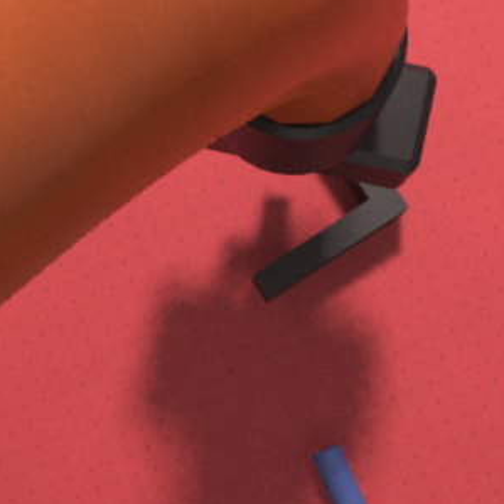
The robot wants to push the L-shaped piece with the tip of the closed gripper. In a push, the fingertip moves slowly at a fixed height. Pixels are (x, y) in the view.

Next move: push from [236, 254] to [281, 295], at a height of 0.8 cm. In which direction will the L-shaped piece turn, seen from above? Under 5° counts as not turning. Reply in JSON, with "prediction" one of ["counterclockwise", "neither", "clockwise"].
{"prediction": "counterclockwise"}
